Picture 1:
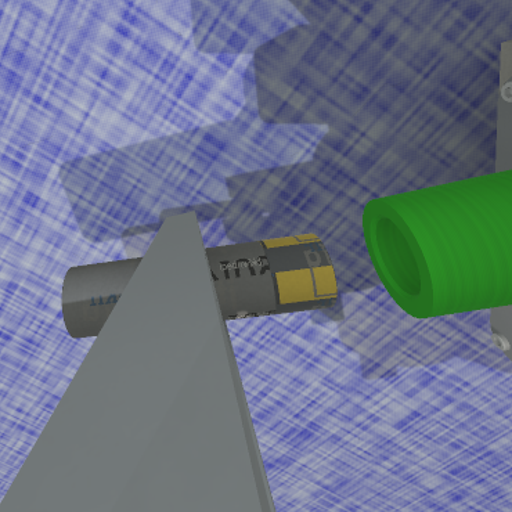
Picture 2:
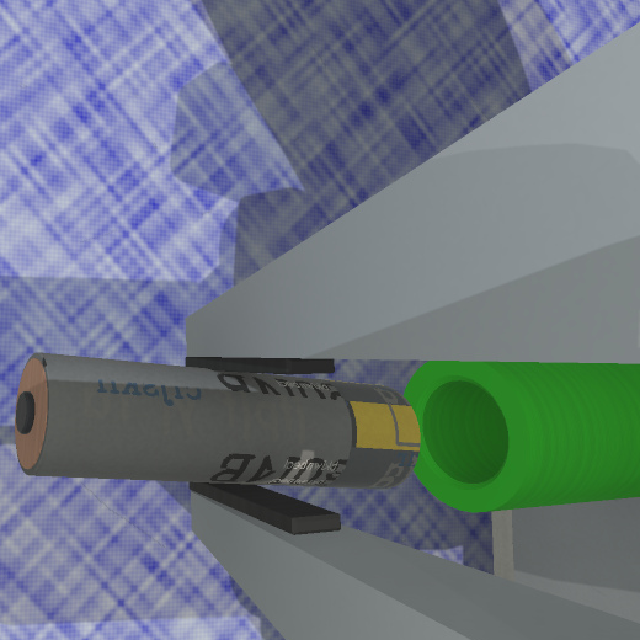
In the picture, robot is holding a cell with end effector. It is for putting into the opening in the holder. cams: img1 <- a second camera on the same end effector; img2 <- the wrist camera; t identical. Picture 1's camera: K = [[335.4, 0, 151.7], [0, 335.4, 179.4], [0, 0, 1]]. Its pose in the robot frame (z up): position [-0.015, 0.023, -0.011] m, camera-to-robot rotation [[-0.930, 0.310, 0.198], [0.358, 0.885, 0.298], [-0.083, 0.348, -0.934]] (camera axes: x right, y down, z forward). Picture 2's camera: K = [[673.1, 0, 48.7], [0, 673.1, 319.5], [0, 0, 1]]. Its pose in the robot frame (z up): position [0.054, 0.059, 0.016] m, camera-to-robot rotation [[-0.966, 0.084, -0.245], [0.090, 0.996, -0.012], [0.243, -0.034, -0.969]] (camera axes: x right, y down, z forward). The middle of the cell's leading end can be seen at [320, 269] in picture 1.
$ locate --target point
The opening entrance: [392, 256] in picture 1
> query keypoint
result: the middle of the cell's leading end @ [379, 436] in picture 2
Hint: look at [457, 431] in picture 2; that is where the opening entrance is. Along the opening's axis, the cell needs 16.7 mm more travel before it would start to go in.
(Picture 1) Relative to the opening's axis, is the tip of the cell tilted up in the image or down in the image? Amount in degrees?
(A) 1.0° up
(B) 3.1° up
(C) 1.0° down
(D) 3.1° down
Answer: D

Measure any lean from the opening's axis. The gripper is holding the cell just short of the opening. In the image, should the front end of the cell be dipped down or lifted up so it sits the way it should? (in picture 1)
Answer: up

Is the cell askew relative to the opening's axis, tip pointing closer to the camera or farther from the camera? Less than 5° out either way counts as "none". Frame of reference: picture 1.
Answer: farther

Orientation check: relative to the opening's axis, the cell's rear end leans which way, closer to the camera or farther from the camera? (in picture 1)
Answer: closer
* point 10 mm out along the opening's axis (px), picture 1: [349, 264]
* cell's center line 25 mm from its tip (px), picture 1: [222, 282]
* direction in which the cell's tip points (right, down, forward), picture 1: [0.98, -0.16, -0.09]
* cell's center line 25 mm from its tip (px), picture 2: [259, 428]
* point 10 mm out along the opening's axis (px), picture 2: [412, 434]
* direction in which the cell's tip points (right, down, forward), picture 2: [0.95, 0.10, 0.29]
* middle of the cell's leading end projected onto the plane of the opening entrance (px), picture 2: [456, 431]
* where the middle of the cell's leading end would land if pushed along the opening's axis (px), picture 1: [392, 255]

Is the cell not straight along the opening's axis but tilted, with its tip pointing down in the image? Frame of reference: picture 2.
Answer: yes
